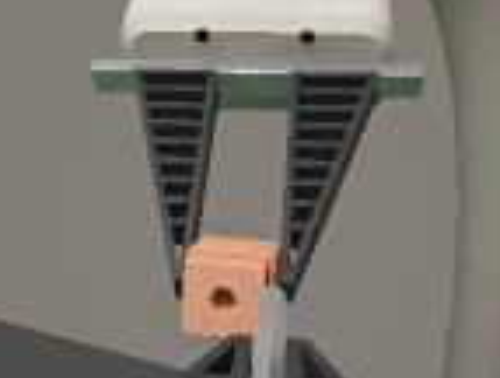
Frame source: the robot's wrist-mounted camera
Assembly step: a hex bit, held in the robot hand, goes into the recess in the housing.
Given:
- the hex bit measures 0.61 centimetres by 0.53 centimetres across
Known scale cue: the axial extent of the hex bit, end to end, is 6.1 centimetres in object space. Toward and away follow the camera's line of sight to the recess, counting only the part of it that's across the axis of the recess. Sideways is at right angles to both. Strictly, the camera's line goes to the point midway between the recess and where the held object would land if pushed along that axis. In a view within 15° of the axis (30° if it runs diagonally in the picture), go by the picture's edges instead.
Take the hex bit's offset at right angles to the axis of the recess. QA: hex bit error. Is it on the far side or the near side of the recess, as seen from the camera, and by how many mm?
Near side, 15.4 mm
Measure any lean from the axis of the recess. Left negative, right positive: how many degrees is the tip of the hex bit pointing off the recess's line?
-5°
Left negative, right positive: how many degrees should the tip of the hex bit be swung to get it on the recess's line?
5°
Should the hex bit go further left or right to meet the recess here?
left
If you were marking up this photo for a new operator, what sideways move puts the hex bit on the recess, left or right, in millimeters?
Left, 9.5 mm
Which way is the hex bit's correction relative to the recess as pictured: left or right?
Left
